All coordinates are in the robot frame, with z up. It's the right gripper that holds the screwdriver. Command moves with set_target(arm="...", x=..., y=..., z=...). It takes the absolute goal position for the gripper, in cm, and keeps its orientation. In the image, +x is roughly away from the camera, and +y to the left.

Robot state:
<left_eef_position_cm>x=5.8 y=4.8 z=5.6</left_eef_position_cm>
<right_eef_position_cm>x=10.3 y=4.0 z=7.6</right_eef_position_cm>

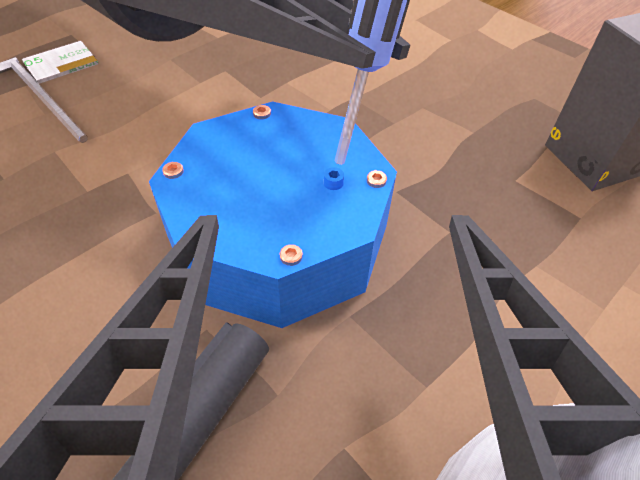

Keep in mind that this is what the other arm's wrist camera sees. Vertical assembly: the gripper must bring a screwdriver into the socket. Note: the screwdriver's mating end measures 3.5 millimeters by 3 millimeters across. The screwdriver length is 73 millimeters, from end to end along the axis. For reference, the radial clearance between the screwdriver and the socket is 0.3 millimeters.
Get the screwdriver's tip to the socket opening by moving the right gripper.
set_target(arm="right", x=10.2, y=4.1, z=7.1)

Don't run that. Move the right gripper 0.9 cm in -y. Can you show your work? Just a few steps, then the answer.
Now at x=10.3 y=4.0 z=7.6
Move by x=0.0 y=-0.9 z=0.0
x: 10.3 + 0.0 = 10.3
y: 4.0 - 0.9 = 3.1
z: 7.6 + 0.0 = 7.6
Answer: set_target(arm="right", x=10.3, y=3.1, z=7.6)
